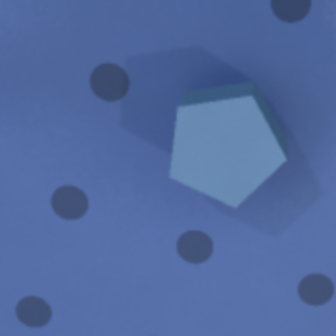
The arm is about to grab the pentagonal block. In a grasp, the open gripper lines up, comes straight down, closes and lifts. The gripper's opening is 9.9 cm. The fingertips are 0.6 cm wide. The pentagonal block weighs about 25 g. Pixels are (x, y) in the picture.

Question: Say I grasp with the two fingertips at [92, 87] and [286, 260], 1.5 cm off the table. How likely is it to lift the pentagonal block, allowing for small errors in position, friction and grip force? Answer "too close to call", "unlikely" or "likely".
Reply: too close to call
